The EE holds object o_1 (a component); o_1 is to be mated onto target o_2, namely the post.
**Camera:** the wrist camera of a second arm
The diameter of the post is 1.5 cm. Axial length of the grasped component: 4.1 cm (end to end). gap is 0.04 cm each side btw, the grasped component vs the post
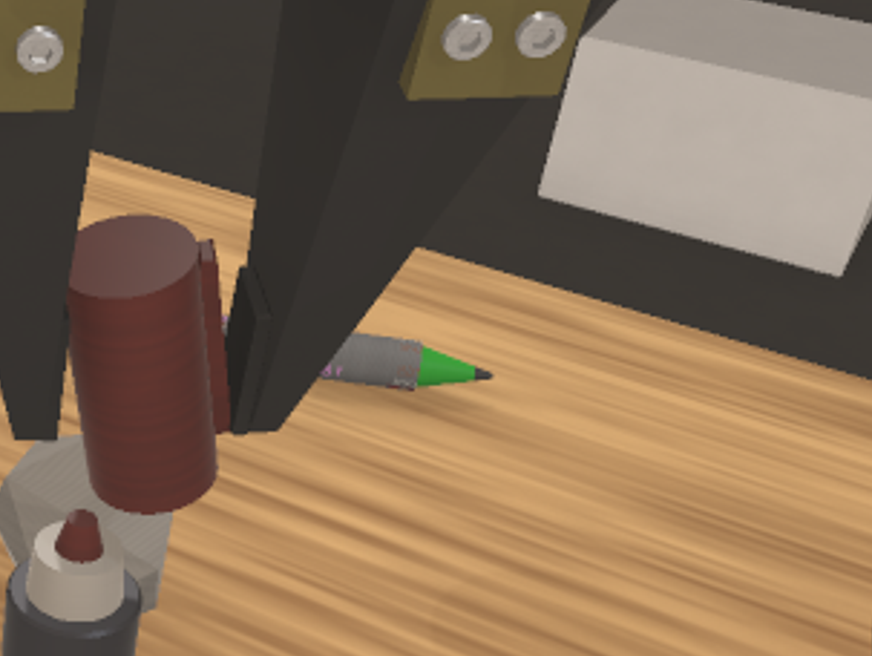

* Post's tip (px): [82, 518]
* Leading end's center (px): [153, 471]
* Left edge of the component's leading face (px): [89, 472]
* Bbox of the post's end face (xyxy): [67, 509, 97, 527]
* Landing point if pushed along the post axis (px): [151, 484]

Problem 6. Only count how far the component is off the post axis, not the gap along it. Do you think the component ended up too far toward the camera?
No

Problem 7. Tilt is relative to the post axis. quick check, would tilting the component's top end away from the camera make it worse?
no

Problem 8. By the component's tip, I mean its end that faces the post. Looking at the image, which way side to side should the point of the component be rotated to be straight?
Left

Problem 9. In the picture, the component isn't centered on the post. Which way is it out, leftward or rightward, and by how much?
Rightward, 9.6 mm

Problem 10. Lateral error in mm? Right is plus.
9.6 mm
